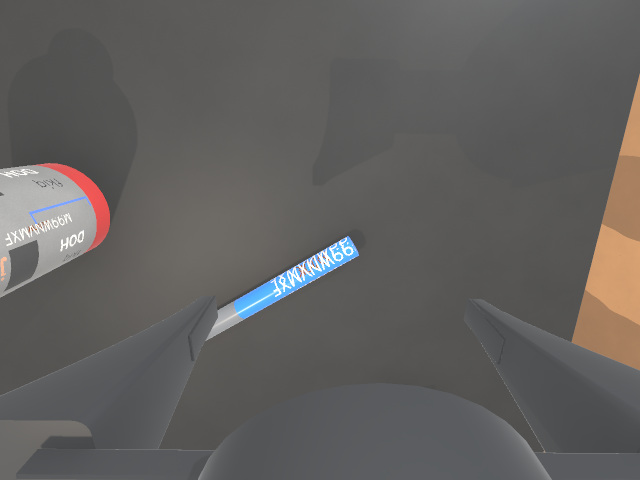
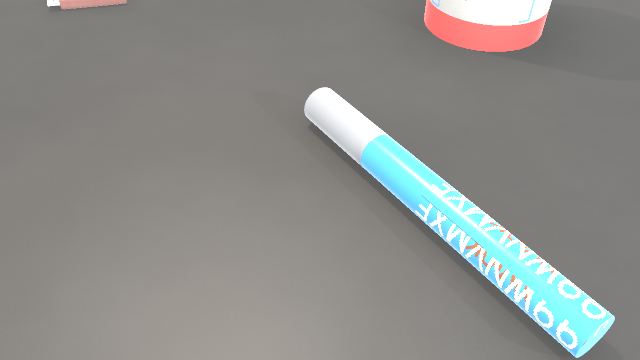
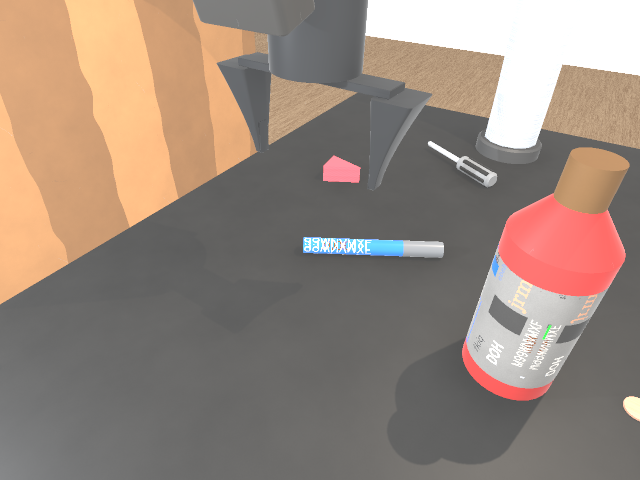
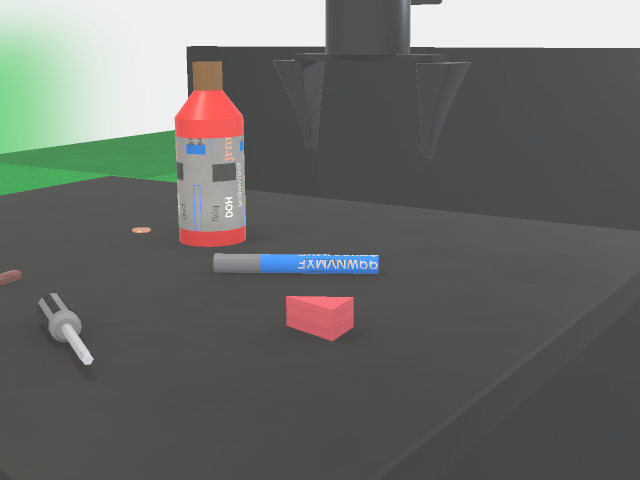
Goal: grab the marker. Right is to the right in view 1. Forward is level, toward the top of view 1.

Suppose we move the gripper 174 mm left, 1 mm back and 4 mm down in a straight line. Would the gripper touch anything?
Yes.
